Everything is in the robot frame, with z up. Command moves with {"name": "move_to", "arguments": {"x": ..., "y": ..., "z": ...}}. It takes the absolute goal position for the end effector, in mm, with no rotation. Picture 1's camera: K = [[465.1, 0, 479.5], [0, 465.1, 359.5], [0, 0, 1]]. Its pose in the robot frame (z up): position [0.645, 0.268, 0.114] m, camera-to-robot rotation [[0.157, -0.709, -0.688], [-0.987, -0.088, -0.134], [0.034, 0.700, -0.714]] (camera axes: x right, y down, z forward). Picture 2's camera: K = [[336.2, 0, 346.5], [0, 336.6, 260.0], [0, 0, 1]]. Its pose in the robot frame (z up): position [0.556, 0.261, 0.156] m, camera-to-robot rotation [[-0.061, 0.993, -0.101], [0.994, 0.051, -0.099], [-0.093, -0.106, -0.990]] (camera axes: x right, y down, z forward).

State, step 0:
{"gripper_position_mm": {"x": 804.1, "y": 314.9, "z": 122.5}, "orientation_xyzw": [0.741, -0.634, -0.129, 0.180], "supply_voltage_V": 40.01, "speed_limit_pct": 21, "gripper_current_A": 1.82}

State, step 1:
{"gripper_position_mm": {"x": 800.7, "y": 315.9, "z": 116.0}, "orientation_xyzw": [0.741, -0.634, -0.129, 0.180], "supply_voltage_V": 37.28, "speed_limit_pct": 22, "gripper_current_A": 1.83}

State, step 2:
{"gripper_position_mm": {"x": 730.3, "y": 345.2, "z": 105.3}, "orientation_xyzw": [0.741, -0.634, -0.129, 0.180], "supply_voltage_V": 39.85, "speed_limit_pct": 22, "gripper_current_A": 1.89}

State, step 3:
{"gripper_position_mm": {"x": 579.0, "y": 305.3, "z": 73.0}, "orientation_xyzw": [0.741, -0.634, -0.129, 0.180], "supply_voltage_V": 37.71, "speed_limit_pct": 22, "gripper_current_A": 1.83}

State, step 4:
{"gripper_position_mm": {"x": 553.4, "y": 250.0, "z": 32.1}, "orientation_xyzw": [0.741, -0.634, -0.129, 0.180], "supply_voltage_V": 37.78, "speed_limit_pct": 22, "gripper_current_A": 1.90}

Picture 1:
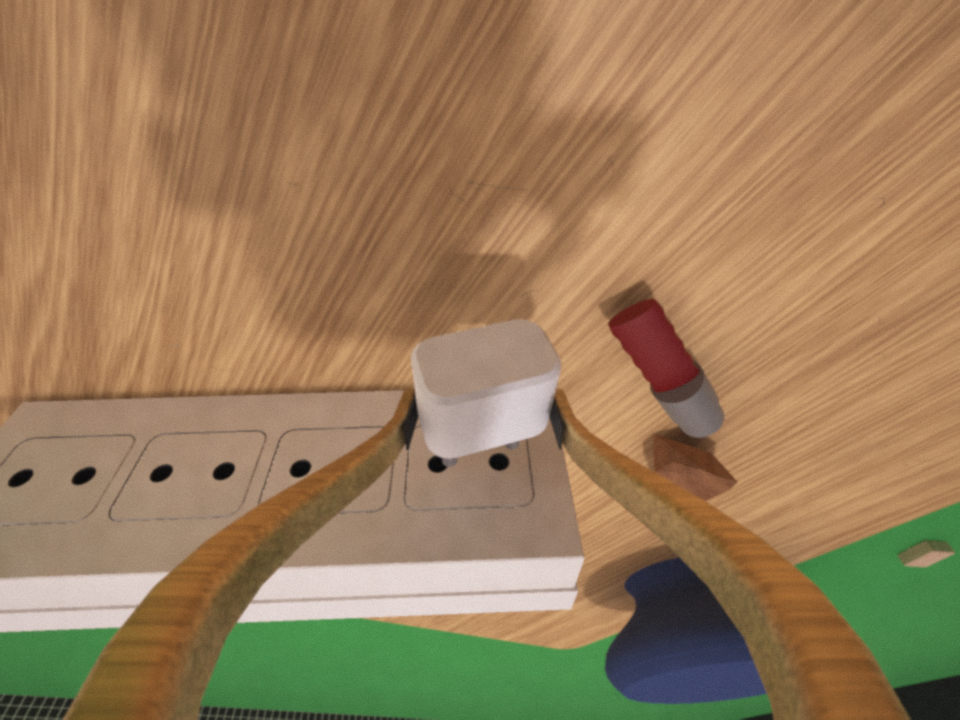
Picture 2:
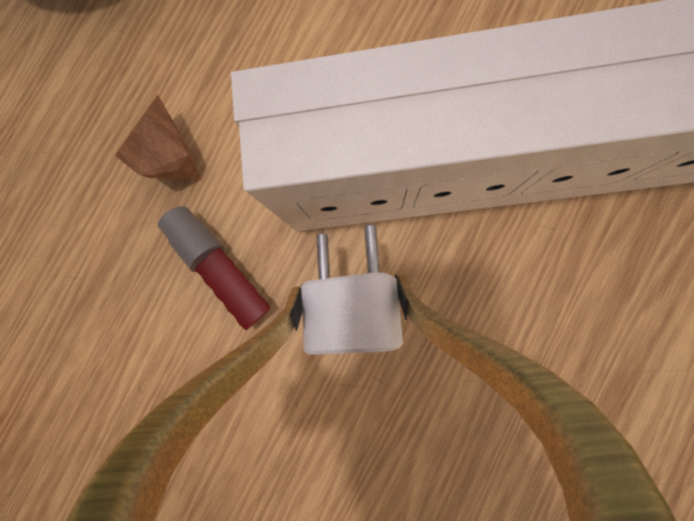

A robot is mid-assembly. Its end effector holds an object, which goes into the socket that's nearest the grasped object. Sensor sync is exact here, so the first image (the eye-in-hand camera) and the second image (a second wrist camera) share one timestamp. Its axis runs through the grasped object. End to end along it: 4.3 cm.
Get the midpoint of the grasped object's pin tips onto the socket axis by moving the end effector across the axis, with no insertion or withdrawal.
{"name": "move_to", "arguments": {"x": 552.8, "y": 253.8, "z": 29.3}}
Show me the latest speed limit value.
22%
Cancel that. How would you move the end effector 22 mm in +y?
{"name": "move_to", "arguments": {"x": 553.4, "y": 272.0, "z": 32.1}}
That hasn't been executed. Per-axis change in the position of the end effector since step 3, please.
{"x": -25.6, "y": -55.3, "z": -40.9}
